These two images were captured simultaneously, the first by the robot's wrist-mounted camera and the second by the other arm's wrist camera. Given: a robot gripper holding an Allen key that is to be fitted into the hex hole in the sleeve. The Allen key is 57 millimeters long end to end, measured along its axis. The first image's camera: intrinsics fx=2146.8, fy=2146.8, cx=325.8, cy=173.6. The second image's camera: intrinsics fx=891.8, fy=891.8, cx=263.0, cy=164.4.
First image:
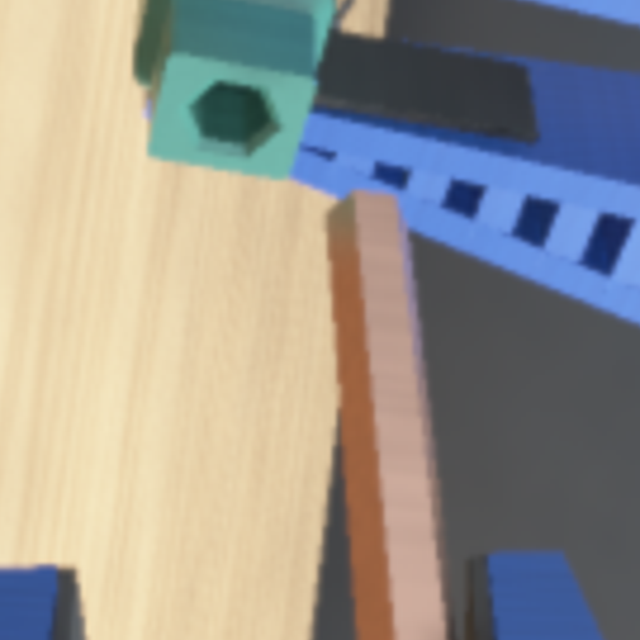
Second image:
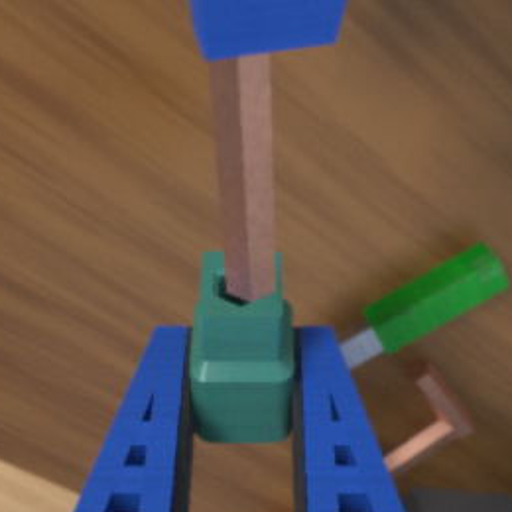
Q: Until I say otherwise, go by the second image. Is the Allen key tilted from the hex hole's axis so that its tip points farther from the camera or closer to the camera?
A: farther
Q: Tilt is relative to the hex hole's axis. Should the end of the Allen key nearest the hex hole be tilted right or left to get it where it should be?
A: left
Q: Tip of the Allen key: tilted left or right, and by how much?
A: Right by 1.6°
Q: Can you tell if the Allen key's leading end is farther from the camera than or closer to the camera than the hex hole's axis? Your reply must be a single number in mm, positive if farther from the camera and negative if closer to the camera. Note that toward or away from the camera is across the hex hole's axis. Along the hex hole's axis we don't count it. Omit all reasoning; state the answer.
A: -9.2
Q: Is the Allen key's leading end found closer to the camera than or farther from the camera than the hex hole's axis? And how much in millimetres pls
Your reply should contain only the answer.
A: closer, 9.2 mm
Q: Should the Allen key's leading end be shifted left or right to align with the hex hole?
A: left
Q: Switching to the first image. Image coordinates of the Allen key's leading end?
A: (365, 215)
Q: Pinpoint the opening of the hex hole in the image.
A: (230, 118)
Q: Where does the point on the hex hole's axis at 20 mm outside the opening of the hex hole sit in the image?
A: (225, 311)
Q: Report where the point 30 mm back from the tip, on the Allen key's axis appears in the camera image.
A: (400, 569)
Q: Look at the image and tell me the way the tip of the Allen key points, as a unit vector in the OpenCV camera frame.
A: [-0.05, -0.66, 0.75]
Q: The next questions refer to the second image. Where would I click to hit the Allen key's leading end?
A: (251, 283)
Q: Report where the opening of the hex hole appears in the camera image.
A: (241, 282)
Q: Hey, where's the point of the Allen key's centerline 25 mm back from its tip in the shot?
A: (240, 85)
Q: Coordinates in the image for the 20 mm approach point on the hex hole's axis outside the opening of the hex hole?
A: (238, 148)
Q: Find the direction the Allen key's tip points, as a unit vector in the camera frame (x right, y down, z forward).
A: [0.03, 0.75, 0.66]
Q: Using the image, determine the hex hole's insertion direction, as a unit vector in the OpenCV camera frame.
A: [0.00, 0.78, 0.63]
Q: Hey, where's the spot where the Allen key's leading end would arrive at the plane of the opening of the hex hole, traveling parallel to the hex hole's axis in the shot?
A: (252, 344)
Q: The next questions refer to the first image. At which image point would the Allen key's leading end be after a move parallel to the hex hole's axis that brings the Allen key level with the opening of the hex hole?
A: (360, 126)
